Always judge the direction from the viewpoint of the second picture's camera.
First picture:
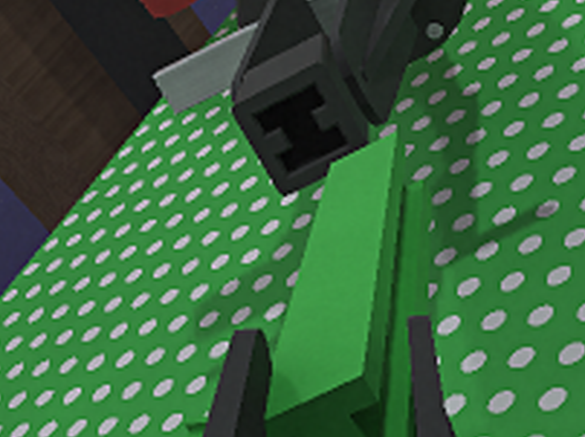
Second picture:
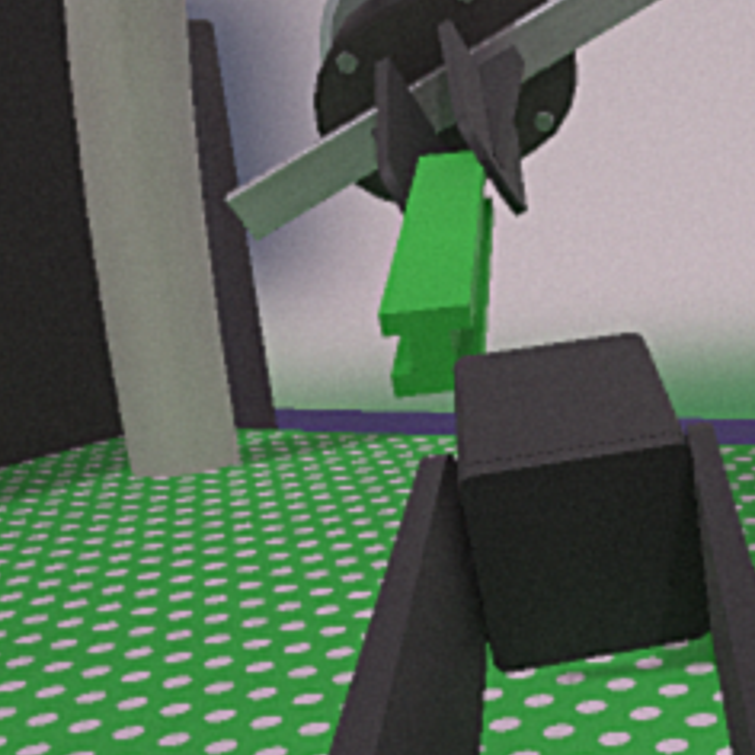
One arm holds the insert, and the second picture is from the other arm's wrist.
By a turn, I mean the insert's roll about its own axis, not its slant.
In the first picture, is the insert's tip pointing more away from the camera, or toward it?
Away
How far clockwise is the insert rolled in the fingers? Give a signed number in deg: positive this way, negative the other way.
24
